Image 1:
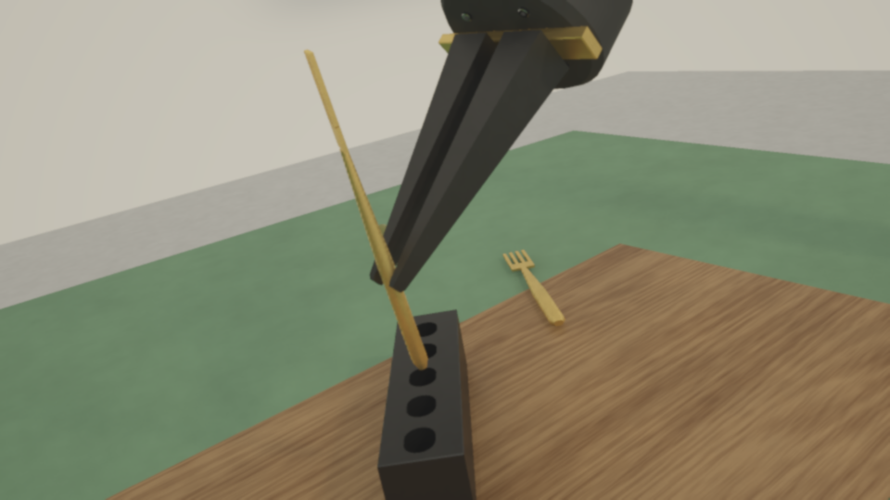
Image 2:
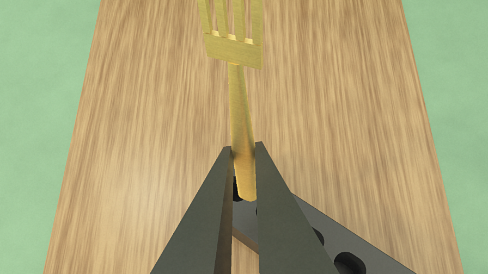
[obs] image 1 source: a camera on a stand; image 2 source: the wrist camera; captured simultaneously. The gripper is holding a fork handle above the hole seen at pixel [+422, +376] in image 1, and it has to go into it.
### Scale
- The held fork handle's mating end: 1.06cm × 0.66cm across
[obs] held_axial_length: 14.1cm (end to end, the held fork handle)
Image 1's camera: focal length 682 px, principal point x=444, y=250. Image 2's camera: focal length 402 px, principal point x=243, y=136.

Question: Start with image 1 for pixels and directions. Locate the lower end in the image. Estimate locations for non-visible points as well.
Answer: x=422, y=365

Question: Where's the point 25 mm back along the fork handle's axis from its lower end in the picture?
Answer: x=404, y=318

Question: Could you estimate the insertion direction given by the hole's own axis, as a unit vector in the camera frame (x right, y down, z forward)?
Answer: [0.17, 0.92, 0.34]

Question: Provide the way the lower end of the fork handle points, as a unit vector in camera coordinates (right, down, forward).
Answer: [0.28, 0.88, 0.39]

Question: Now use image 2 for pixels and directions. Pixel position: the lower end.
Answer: x=248, y=197

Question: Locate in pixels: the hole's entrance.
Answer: x=308, y=239

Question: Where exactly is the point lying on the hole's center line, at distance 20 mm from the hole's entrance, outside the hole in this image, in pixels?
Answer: x=311, y=230

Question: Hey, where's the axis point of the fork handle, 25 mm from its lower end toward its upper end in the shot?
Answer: x=246, y=175

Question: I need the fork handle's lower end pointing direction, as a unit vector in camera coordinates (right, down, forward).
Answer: [0.05, 0.55, 0.83]

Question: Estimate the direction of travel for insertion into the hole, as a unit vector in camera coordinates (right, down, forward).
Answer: [0.07, 0.44, 0.90]

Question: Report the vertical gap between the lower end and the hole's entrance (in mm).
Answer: 27

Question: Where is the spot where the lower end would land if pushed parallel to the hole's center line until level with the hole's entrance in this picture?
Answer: x=251, y=211

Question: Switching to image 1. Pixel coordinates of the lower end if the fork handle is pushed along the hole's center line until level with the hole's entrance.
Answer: x=432, y=416

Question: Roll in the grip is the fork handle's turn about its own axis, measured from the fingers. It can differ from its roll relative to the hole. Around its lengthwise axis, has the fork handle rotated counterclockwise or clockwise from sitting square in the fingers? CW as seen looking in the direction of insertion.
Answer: Clockwise

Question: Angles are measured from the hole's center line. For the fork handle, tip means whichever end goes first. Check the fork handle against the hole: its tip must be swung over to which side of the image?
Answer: Left

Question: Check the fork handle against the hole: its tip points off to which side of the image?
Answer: Right

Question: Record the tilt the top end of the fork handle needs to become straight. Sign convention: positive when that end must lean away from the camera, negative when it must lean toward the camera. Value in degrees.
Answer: 2°

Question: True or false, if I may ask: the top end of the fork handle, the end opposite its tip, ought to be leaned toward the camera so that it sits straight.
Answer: False

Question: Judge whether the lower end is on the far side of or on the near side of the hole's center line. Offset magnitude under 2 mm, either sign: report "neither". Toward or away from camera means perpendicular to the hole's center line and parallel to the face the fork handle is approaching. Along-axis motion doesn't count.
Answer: Near side

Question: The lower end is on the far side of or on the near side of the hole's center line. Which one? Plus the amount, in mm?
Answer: 37 mm to the near side

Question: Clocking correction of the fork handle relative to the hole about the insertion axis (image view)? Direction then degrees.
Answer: CW 15 deg

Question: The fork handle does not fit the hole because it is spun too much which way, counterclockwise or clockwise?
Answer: counterclockwise

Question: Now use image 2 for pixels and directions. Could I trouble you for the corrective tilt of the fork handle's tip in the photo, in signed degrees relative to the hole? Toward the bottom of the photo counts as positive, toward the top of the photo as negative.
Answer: -7°

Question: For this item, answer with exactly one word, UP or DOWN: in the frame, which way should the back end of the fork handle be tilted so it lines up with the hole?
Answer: DOWN
